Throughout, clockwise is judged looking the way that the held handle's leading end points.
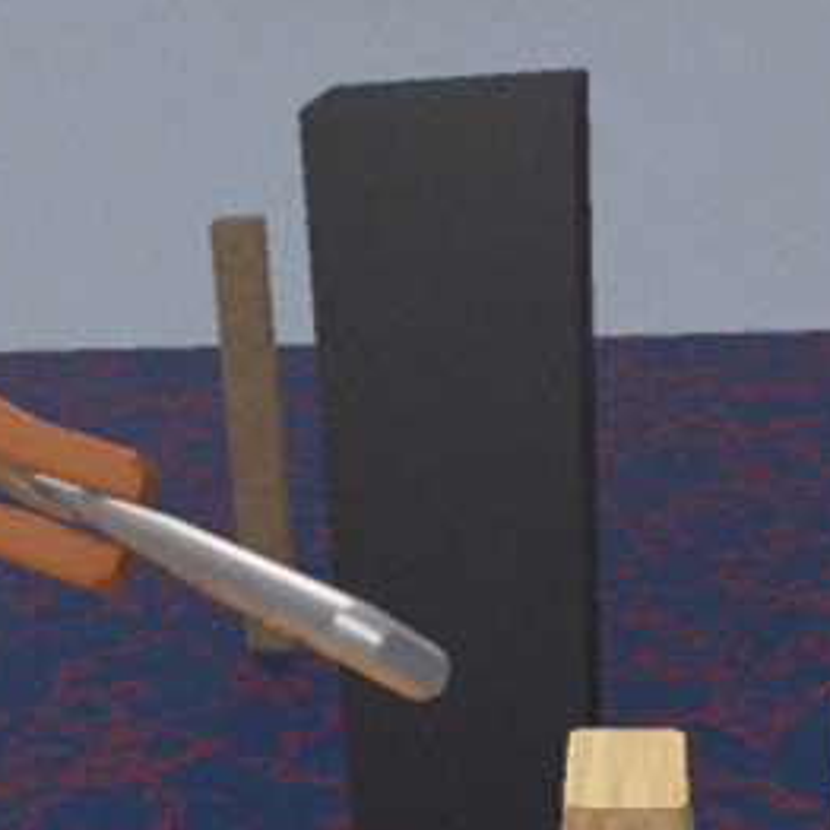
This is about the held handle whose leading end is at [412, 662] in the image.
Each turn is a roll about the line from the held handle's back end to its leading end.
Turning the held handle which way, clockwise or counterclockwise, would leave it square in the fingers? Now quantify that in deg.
Clockwise, 14.3 degrees

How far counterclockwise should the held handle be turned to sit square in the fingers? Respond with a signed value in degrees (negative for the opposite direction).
-14.3
